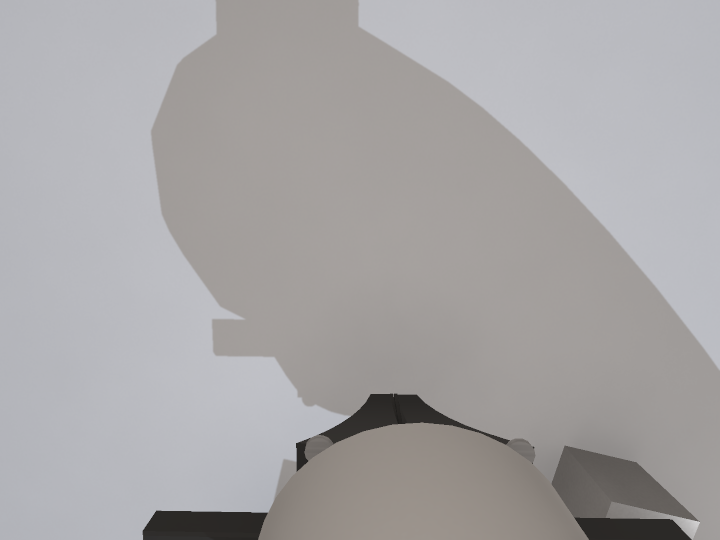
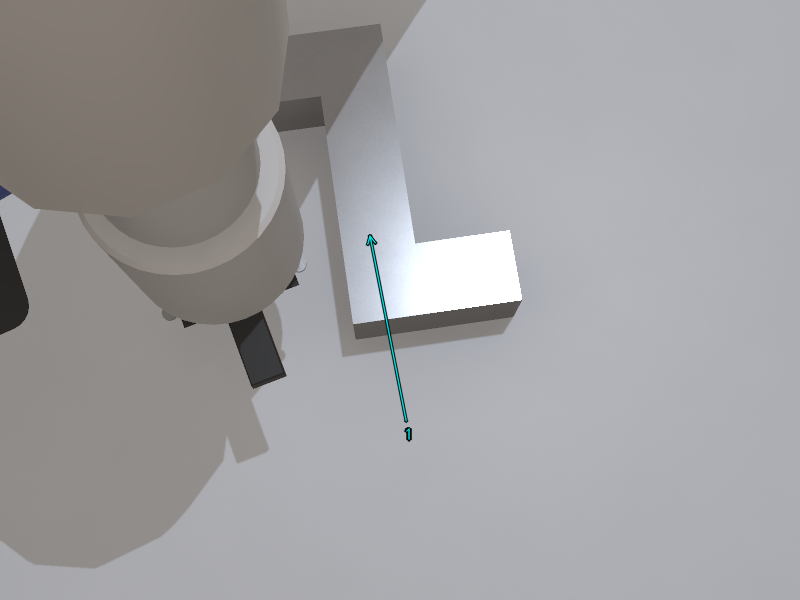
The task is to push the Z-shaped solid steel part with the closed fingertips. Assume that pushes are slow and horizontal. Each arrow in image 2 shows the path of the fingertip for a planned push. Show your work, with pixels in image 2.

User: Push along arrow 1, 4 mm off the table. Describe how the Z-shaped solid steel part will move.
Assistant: Center of mass: (367, 181)
Path: (406, 421) to (370, 236)
Looking along the push, its line passes 3 mm left of the center of mass.
That leaves almost no lever to turn it.
Answer: It slides along with almost no turn.
